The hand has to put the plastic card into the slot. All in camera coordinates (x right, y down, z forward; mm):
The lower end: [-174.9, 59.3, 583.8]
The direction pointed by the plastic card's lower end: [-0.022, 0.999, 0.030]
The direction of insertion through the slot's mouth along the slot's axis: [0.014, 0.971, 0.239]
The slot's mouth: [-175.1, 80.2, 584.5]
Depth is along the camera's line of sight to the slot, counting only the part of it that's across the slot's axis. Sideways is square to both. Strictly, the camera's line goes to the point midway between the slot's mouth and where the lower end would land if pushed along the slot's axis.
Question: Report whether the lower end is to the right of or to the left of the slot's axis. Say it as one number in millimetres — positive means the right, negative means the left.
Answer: 1.8
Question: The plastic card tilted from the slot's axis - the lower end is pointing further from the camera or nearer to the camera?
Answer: Nearer
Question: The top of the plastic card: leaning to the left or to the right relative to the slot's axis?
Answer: Right
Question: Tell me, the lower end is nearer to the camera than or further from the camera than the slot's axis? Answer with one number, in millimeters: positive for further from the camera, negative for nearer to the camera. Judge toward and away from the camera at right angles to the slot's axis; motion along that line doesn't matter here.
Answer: 3.9
